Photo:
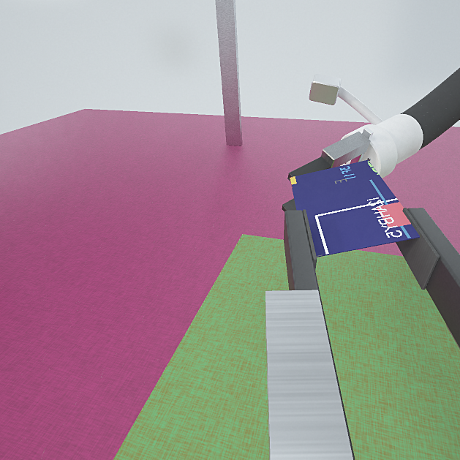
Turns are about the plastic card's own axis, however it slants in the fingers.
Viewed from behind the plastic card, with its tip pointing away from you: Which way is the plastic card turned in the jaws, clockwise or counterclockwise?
Counterclockwise
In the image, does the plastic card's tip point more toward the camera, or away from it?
Away
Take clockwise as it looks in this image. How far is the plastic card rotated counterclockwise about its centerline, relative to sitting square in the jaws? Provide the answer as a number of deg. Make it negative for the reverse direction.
13
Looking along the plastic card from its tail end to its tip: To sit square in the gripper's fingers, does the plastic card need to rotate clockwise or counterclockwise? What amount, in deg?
13° clockwise
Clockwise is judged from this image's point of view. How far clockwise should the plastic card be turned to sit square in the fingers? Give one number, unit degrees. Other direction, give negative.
13
